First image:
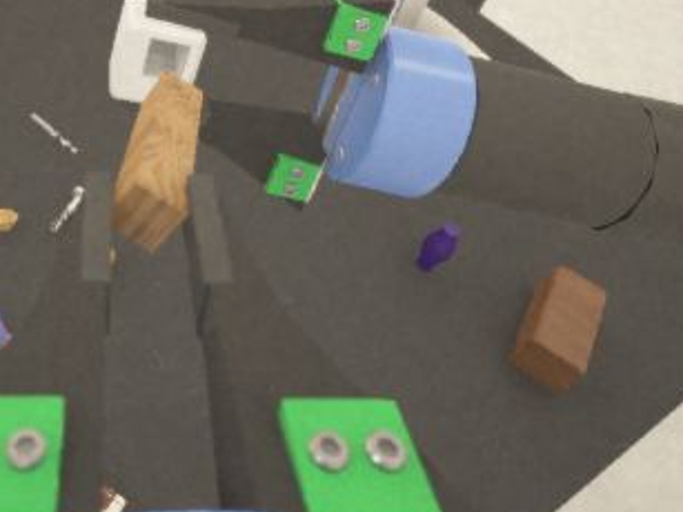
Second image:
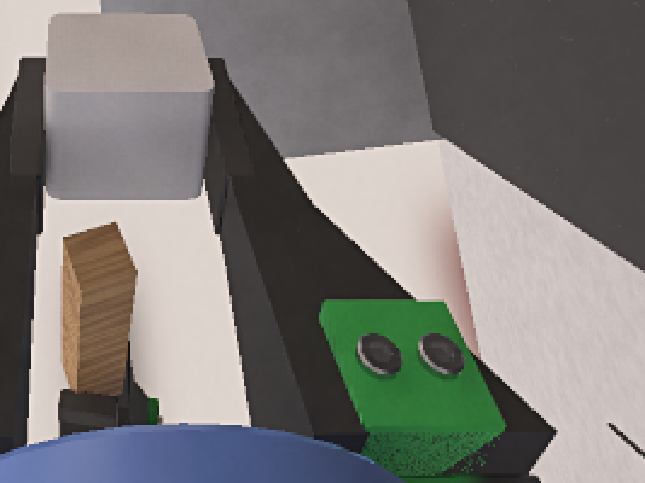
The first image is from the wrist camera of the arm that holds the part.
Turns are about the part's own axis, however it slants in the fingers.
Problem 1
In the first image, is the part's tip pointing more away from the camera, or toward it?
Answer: Away
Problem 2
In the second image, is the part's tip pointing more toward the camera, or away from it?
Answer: Toward
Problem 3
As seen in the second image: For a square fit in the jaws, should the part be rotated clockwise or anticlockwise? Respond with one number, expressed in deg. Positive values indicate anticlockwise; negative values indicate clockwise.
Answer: -30
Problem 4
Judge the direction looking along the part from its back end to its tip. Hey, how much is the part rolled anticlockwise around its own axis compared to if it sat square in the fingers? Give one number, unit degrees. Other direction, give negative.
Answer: -30
